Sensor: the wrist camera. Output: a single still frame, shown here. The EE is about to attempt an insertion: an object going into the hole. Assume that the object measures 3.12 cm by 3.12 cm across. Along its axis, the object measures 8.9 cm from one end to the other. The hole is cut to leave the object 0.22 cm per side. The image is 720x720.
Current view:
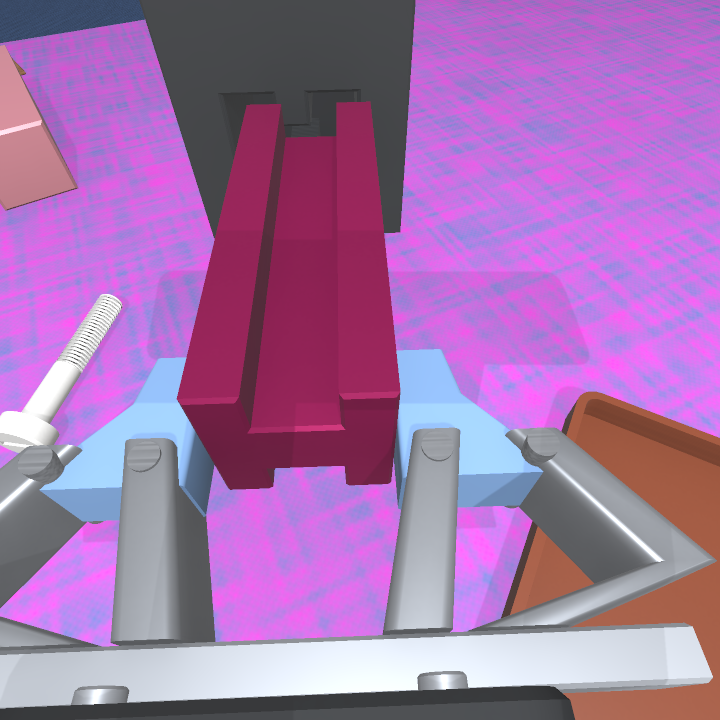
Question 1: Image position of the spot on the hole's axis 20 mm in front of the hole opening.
(294,198)
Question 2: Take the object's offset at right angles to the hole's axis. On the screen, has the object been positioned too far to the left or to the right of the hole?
It has been positioned too far to the right.
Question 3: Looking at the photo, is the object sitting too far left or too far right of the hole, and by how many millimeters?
Too far right, 4.7 mm
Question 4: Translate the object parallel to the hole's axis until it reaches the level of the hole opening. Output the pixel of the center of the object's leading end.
(314,146)
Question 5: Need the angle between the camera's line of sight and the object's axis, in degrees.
30
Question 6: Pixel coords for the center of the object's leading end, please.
(314,160)
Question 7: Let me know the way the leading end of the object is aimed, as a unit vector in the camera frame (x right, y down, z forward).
[-0.03, -0.79, 0.61]
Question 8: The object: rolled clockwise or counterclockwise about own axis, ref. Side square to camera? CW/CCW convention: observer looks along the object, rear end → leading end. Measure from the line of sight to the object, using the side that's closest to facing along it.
counterclockwise
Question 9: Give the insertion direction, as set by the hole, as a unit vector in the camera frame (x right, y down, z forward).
[-0.03, -0.79, 0.61]
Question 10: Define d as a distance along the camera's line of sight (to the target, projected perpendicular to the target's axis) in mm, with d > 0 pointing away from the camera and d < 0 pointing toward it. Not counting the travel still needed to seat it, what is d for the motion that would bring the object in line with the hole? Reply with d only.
4.3
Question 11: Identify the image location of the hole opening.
(297,158)
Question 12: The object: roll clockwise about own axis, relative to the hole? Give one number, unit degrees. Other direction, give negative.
0
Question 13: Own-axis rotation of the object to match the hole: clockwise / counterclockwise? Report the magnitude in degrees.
0°
